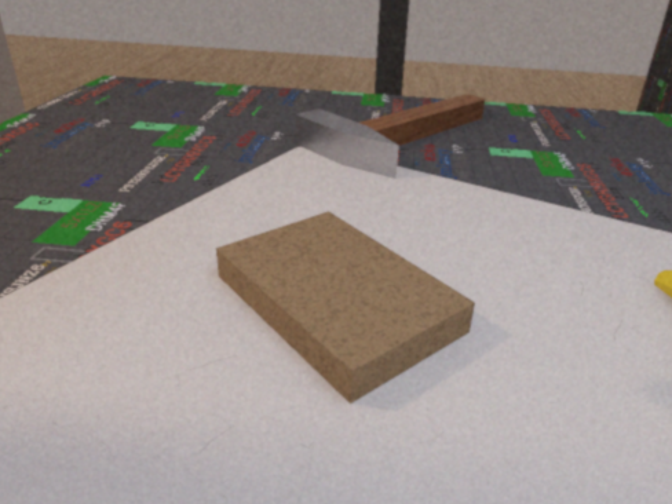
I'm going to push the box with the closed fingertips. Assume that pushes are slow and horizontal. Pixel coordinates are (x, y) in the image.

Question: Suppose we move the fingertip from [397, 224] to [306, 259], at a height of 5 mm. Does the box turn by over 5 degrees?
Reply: Yes.
